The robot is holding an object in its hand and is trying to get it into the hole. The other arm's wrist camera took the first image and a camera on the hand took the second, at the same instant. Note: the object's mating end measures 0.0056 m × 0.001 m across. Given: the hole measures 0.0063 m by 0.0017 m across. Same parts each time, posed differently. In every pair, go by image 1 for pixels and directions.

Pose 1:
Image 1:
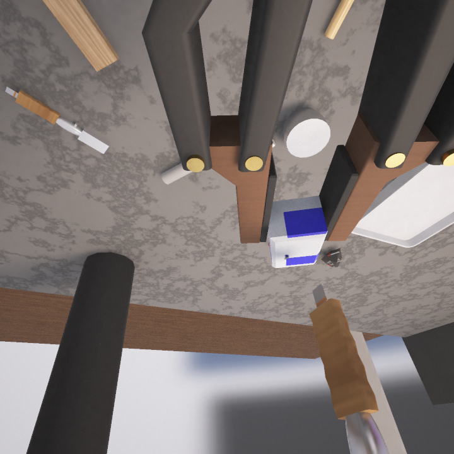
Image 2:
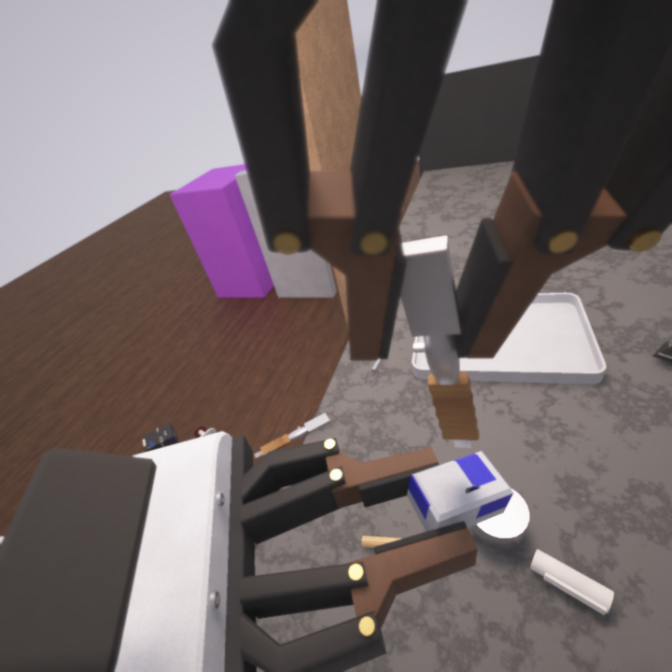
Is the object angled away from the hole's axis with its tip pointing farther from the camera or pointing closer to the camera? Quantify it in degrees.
19 deg farther
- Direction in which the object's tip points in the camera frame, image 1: [-0.02, -0.69, 0.73]
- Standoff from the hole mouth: 13 mm

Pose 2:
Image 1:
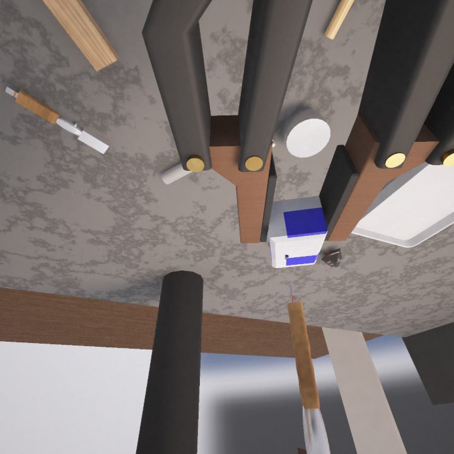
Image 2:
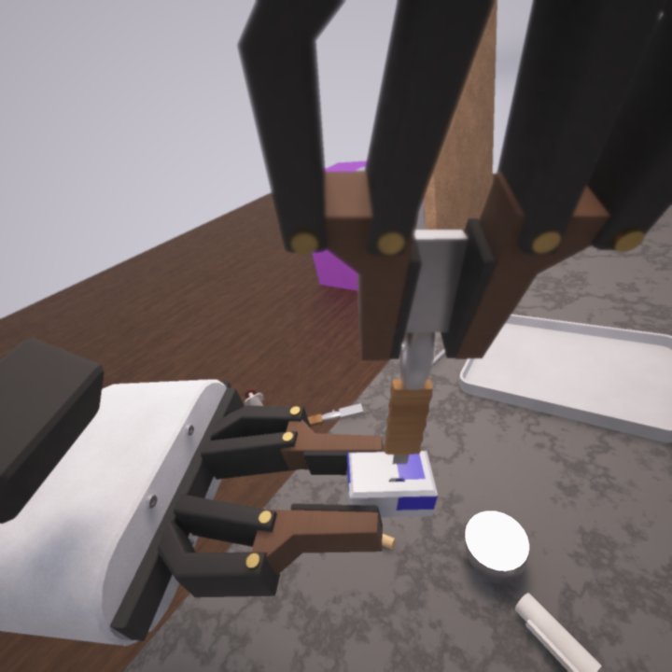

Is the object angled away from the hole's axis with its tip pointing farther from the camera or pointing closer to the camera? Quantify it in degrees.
0 deg

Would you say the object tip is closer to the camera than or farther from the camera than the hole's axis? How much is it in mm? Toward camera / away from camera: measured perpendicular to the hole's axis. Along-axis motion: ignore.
0 mm
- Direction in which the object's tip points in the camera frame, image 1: [-0.05, -0.89, 0.46]
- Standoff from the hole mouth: 10 mm
